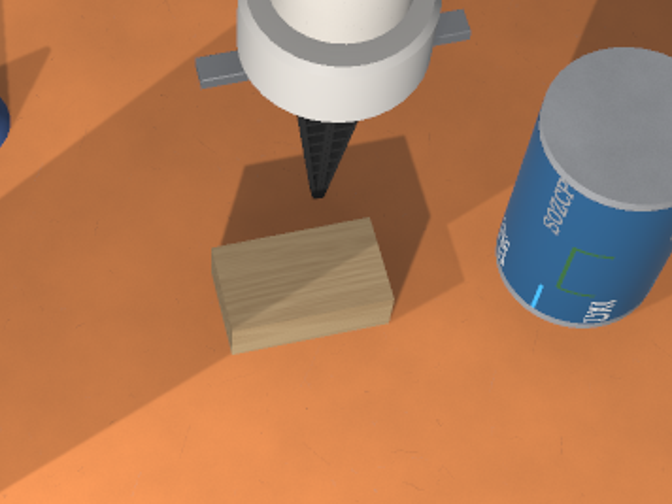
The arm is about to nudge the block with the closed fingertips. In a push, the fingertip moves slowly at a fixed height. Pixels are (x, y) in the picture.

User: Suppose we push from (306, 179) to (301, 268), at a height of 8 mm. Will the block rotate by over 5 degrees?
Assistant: No.
